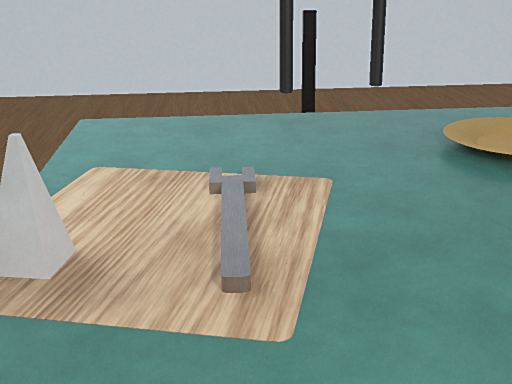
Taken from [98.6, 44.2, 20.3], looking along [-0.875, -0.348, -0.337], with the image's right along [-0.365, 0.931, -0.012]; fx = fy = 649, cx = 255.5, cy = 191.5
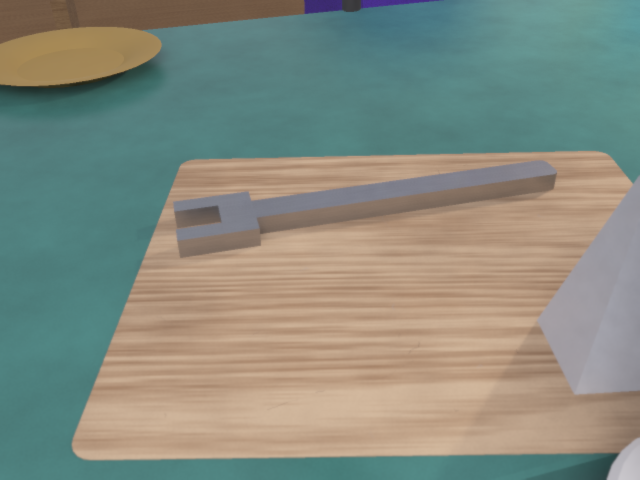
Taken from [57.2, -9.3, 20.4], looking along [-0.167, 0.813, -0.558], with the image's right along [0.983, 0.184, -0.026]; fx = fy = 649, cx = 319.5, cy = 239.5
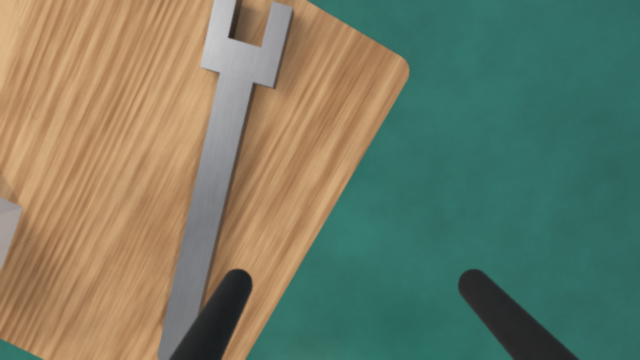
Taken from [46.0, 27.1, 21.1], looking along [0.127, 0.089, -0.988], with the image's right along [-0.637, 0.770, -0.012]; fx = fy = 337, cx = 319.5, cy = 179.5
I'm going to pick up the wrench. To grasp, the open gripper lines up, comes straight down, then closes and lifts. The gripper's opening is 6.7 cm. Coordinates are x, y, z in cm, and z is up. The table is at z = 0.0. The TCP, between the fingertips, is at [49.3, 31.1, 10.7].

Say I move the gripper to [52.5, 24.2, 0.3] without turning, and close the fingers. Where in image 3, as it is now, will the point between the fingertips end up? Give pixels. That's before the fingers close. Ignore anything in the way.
[222, 177]

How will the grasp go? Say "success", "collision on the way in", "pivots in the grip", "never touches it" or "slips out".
success

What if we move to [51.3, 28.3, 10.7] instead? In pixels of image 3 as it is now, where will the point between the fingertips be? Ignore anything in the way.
[250, 276]

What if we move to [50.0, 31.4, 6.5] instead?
[341, 256]

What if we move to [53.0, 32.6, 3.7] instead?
[319, 290]

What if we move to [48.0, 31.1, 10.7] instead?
[380, 255]

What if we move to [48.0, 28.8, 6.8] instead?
[326, 188]

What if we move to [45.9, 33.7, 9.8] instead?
[471, 247]
